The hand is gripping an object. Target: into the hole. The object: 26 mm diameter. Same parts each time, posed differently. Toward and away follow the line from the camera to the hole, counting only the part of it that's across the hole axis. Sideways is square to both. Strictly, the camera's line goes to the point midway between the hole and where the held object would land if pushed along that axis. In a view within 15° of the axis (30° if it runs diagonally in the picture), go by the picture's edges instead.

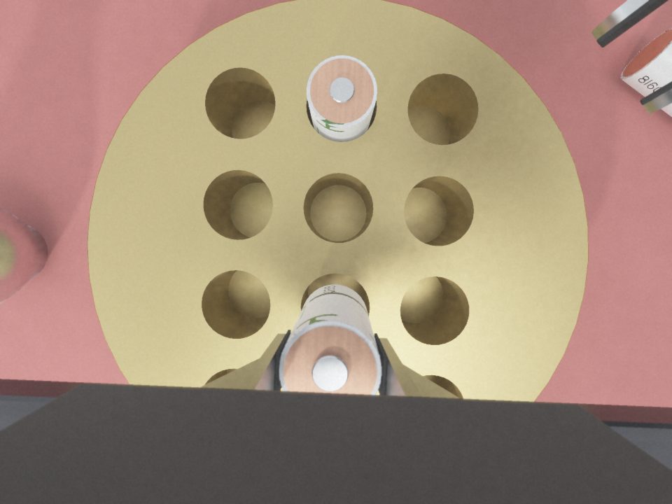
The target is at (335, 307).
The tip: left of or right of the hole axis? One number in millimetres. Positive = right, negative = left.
-0.2
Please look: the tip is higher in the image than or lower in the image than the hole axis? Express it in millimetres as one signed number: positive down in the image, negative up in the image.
1.9
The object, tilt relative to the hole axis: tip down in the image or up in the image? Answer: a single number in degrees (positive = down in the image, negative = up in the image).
-1.9
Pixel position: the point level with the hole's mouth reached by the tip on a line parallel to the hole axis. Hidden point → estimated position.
(334, 312)
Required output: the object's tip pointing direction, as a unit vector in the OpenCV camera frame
[0.02, -0.07, 1.00]

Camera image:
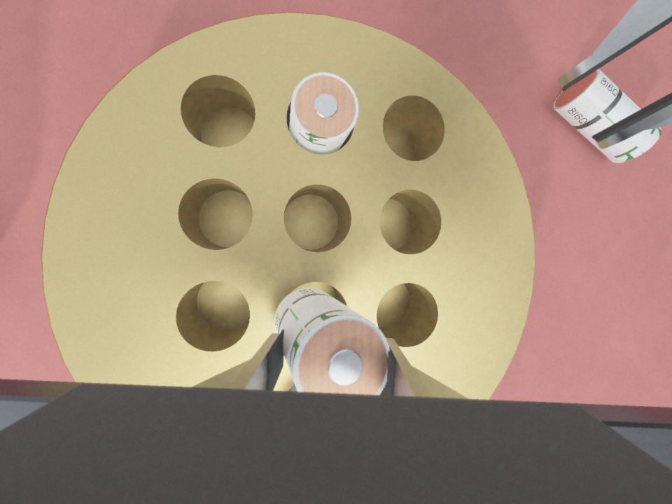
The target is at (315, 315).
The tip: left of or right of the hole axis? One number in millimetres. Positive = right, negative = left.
-4.2
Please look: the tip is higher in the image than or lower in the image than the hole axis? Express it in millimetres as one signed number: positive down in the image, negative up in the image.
-0.7
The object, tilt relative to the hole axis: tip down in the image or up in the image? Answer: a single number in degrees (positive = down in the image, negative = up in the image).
0.1
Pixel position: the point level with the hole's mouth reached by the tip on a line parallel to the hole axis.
(305, 314)
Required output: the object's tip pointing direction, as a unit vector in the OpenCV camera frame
[-0.27, -0.02, 0.96]

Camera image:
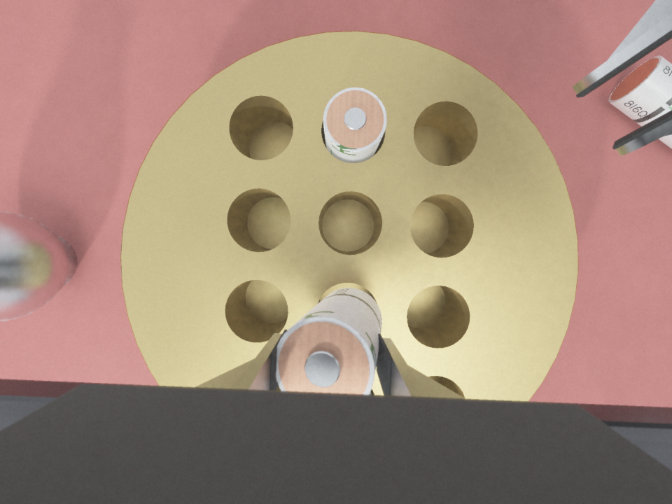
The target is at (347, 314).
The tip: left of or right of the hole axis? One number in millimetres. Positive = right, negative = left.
0.1
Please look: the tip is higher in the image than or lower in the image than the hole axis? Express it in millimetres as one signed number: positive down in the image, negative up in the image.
-2.4
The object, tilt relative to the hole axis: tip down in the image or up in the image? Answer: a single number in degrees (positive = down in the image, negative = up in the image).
0.2
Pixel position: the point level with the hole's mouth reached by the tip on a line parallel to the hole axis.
(347, 309)
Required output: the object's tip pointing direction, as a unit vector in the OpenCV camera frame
[0.17, -0.02, 0.99]

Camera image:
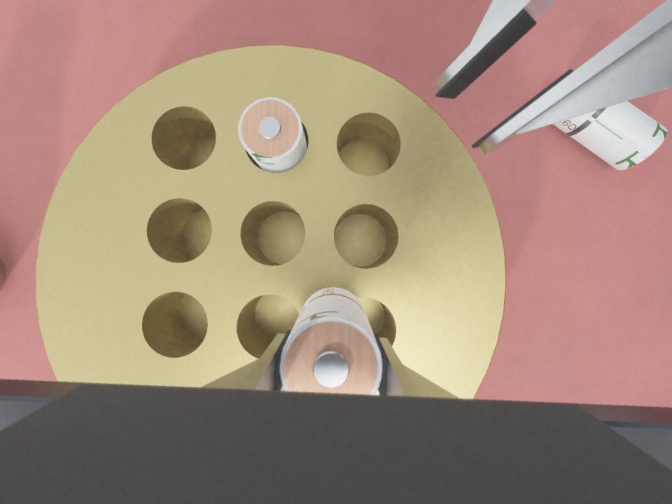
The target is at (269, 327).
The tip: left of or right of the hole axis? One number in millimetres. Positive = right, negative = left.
28.1
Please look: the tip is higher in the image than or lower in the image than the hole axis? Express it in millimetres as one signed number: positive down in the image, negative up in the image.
-6.1
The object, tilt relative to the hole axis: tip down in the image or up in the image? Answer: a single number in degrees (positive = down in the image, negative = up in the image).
-3.4
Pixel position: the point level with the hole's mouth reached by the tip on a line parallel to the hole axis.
(333, 313)
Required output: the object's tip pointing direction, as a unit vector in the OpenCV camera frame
[0.00, -0.02, 1.00]

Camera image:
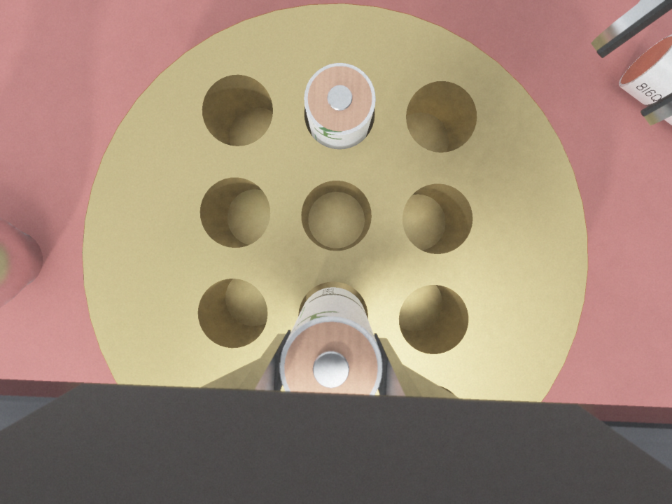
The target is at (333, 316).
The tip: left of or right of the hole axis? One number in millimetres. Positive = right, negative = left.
0.0
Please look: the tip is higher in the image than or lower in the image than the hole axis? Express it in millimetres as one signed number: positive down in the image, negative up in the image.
0.0
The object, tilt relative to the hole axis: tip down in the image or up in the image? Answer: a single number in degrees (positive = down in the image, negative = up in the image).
0.0
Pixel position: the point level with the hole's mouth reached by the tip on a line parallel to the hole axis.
(333, 316)
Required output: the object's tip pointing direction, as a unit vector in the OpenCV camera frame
[0.00, -0.02, 1.00]

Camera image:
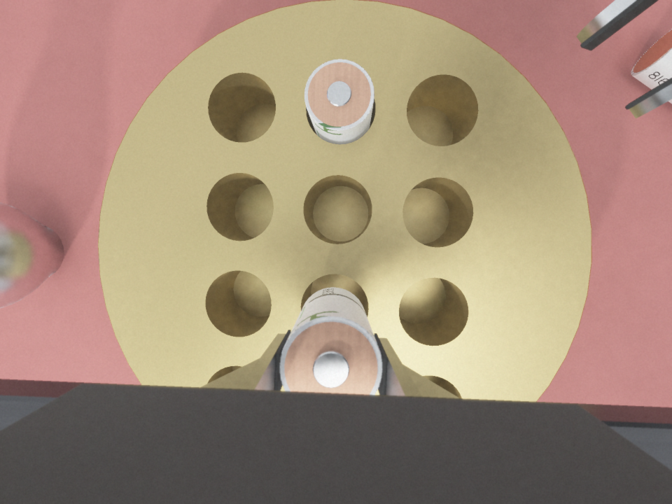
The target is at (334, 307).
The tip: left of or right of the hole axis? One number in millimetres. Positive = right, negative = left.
-0.1
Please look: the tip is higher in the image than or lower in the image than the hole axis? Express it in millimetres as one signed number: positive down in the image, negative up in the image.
2.6
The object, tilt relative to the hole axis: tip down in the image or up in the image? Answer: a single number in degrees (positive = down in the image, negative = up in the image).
1.0
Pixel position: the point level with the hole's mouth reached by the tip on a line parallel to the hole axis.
(334, 313)
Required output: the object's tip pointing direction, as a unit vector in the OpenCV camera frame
[0.00, -0.02, 1.00]

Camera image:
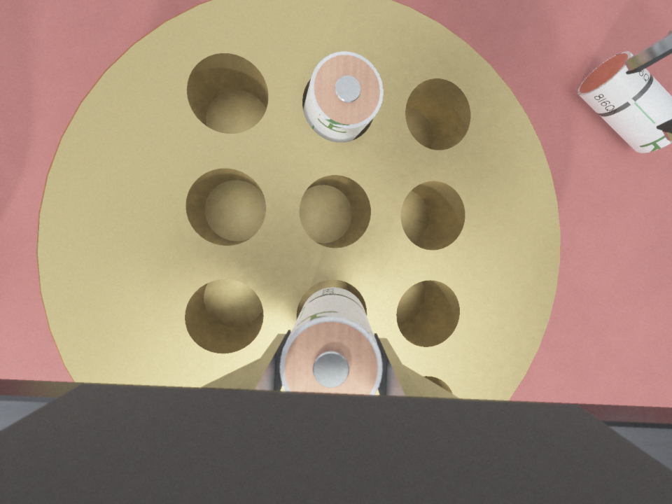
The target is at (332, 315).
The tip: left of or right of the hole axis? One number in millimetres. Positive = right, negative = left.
-0.7
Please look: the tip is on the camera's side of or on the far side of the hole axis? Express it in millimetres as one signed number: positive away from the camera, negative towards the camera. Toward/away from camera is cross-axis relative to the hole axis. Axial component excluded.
1.0
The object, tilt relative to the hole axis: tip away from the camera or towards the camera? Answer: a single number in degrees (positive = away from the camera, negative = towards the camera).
7.2
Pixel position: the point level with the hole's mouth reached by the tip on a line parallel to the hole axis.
(332, 318)
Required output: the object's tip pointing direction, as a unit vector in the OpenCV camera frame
[0.00, -0.02, 1.00]

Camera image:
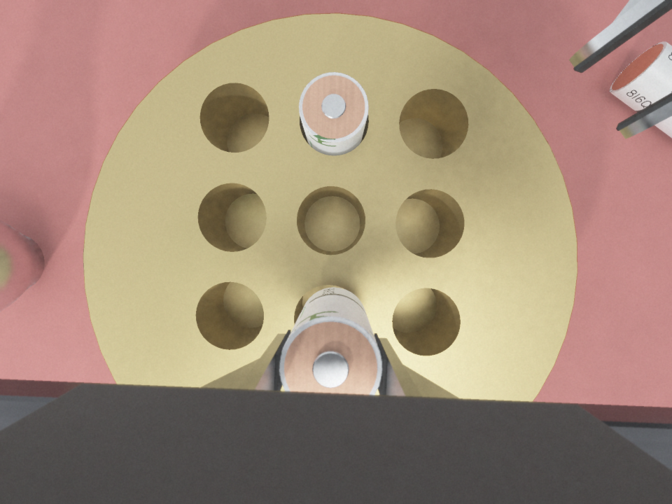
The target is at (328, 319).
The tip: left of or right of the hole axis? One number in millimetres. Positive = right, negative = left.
2.5
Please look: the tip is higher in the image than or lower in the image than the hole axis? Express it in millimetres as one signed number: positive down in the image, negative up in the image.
-1.8
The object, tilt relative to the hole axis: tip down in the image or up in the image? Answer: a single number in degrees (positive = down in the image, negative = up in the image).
0.0
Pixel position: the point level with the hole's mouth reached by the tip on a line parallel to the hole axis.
(334, 314)
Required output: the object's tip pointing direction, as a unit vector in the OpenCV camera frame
[0.01, -0.02, 1.00]
